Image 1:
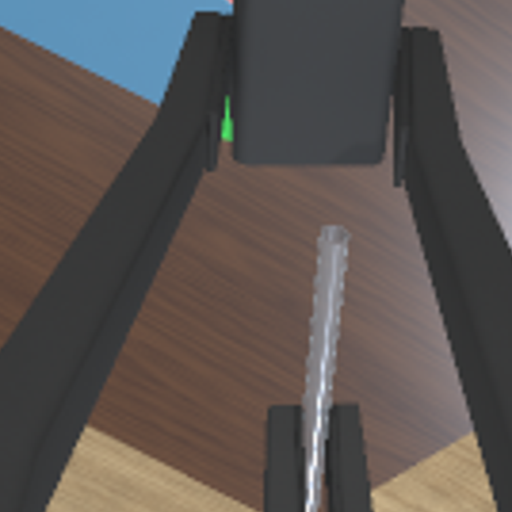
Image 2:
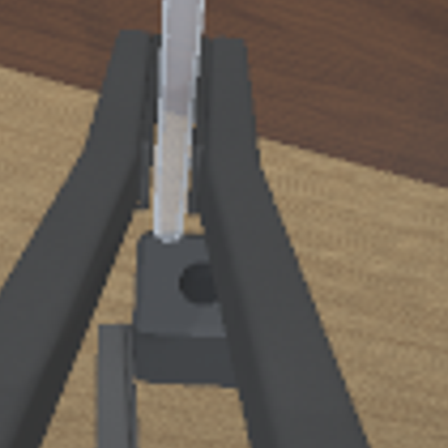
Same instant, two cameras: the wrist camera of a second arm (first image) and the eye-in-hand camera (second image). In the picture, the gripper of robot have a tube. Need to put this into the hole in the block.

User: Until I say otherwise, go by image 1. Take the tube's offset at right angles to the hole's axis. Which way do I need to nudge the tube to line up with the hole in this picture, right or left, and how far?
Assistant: Left, 6.0 mm
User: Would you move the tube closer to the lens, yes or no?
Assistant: Yes
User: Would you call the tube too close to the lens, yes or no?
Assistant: No
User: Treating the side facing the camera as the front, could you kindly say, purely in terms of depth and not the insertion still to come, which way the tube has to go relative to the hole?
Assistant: Toward the front
